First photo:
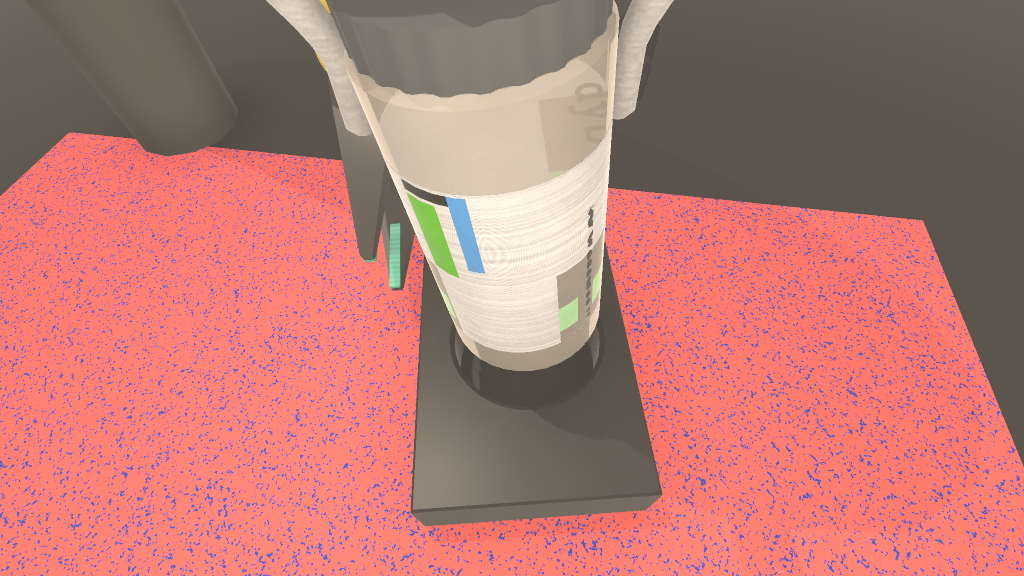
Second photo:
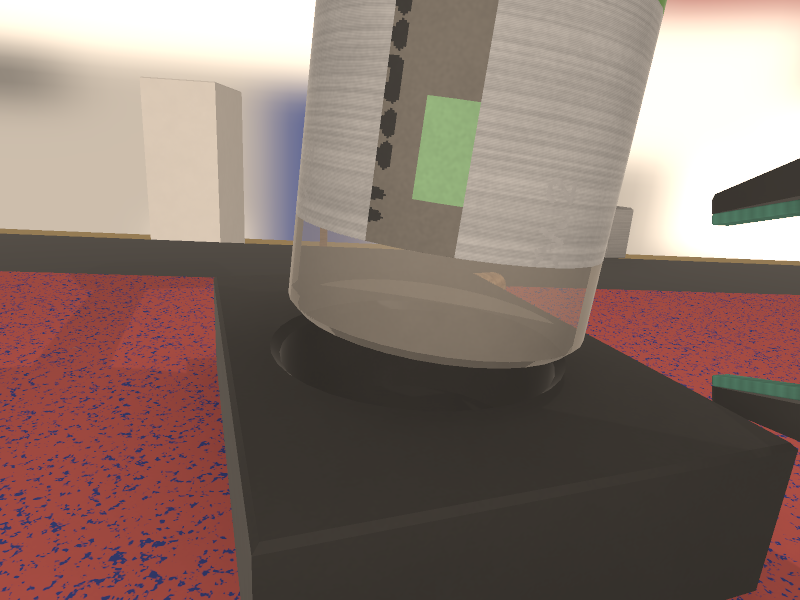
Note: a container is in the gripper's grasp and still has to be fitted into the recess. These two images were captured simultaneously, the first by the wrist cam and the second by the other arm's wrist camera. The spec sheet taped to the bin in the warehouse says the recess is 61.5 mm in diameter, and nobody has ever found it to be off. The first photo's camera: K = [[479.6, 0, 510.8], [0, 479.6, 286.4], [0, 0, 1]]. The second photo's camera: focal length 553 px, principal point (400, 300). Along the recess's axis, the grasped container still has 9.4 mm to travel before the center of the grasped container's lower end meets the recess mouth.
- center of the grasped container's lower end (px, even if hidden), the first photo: (526, 306)
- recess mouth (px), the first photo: (526, 335)
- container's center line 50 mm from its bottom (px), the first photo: (512, 226)
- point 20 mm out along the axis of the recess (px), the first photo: (526, 310)
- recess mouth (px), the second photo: (417, 342)
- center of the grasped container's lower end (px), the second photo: (433, 314)
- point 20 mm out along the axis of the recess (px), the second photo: (423, 256)
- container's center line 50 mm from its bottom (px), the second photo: (476, 59)
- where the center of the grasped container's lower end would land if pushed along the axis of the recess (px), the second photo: (430, 356)
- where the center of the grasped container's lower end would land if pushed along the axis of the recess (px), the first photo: (526, 318)

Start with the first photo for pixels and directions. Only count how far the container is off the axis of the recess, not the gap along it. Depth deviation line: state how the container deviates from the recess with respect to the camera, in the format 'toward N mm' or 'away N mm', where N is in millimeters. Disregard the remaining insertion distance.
away 8 mm

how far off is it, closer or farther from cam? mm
farther, 8 mm

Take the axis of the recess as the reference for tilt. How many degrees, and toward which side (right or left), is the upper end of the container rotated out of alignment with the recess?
5° to the left

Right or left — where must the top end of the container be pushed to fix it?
It must be pushed to the right.

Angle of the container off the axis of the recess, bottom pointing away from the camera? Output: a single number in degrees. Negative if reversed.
0

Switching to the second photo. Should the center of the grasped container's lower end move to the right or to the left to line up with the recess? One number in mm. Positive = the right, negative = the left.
-3
